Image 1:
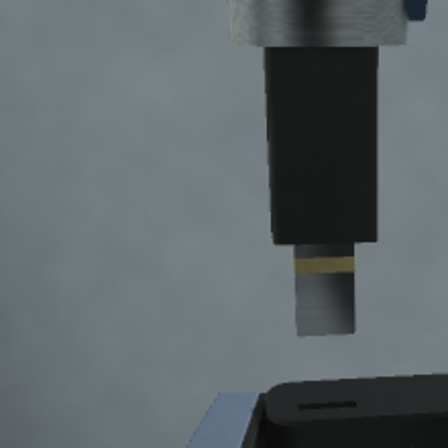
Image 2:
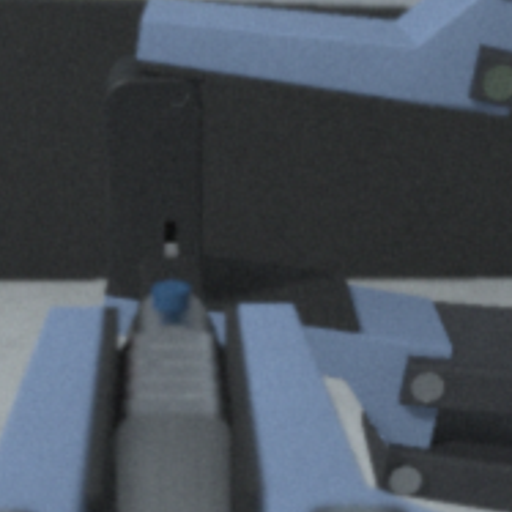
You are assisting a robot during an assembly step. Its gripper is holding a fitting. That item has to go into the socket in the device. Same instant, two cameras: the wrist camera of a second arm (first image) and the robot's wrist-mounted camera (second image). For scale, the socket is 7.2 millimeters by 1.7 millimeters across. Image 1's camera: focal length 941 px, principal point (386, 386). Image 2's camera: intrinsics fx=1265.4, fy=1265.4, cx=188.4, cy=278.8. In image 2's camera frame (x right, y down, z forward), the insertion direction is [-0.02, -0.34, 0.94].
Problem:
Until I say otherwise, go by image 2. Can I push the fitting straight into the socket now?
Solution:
Yes. It's lined up and straight, so guide it straight in.
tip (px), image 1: (325, 333)
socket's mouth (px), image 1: (327, 405)
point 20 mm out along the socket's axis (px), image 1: (323, 246)
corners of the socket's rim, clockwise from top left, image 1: (297, 404), (355, 401), (356, 406), (298, 410)
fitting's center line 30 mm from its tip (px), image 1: (320, 68)
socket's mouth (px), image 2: (170, 245)
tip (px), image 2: (171, 268)
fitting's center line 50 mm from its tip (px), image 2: (173, 450)
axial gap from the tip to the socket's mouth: 9.4 mm
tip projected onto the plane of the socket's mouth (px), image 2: (170, 245)
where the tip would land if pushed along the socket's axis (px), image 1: (327, 405)
